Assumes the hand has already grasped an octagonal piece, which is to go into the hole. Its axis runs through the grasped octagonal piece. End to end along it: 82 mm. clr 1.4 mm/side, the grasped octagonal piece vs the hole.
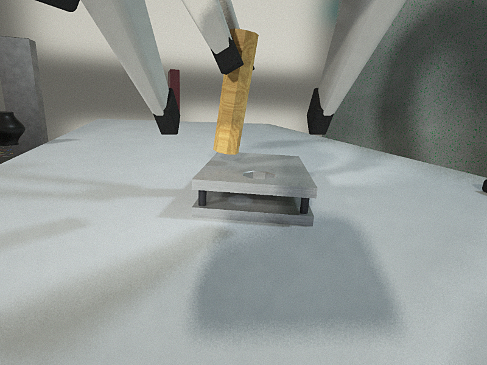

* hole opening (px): (259, 174)
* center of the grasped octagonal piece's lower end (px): (225, 151)
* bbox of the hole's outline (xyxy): [243, 171, 274, 179]
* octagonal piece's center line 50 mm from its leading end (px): (236, 82)
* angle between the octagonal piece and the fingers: 36°
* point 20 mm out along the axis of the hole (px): (261, 144)
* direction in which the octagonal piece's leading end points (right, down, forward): [-0.17, 0.93, 0.31]
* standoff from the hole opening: 9.5 mm
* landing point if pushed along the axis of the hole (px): (225, 163)

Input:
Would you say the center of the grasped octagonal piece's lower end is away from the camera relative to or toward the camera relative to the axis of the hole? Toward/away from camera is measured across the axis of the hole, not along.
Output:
away

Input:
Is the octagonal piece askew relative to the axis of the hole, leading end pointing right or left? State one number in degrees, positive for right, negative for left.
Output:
-7

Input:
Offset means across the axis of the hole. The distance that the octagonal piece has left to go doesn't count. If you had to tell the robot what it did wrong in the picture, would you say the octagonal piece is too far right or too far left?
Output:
I'd say it's too far left.

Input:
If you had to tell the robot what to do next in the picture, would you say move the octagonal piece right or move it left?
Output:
I'd say move it right.
